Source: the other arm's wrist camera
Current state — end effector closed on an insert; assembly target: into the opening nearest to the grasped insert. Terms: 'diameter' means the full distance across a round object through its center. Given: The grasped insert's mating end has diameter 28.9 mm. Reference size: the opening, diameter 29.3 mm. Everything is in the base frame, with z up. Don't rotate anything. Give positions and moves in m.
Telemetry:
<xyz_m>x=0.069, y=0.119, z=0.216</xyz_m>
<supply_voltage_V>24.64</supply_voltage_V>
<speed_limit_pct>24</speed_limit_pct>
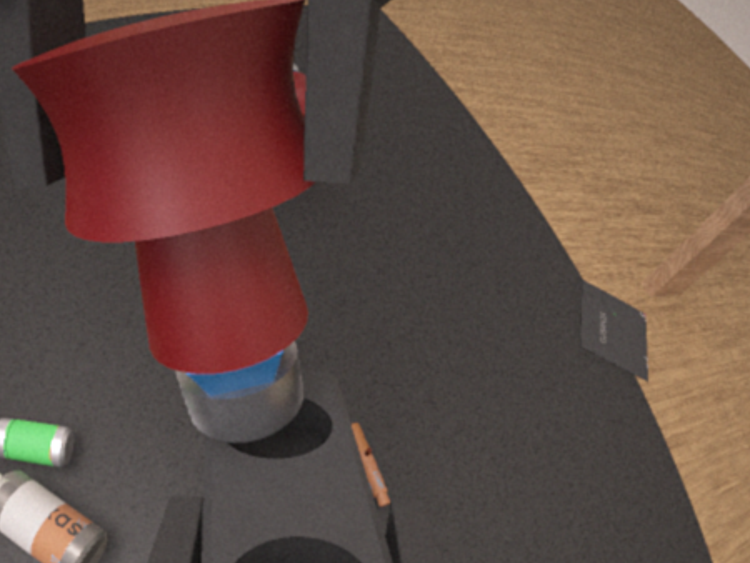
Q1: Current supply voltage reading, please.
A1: 24.64 V
